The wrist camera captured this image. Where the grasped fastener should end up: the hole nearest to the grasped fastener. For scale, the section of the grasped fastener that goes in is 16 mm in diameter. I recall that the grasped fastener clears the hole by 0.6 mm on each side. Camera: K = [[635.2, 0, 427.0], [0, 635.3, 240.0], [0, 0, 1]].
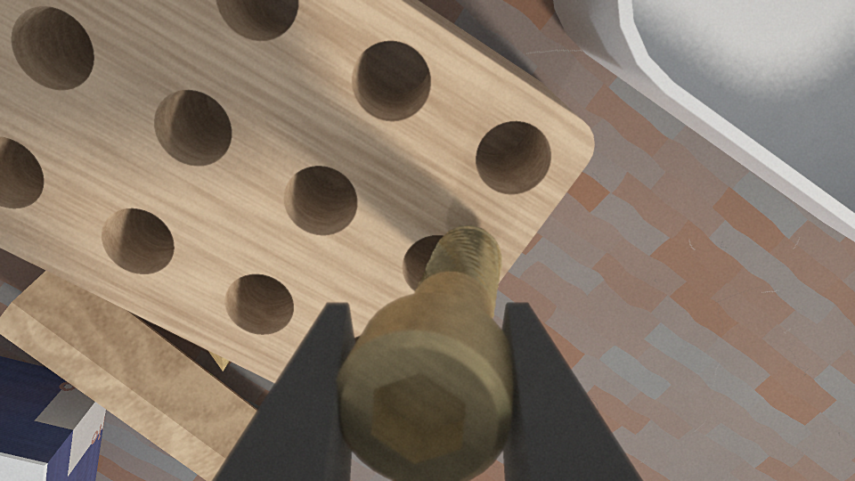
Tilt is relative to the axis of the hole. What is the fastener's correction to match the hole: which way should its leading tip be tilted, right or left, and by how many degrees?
Left, 9 degrees

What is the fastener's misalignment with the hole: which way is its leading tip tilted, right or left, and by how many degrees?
Right, 9 degrees

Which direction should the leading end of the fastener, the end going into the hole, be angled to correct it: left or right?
left

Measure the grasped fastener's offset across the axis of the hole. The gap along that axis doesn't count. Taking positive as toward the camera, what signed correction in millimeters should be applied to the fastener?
-4.1 mm

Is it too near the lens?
Yes

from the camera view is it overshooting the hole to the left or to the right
to the right

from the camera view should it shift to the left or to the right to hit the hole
to the left

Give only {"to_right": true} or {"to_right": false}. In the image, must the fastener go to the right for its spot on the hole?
{"to_right": false}

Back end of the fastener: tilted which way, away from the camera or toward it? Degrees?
Toward the camera, 6°

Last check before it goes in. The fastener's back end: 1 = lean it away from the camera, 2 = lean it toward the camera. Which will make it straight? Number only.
1

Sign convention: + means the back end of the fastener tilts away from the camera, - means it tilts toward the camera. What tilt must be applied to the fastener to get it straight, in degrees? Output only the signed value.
+6
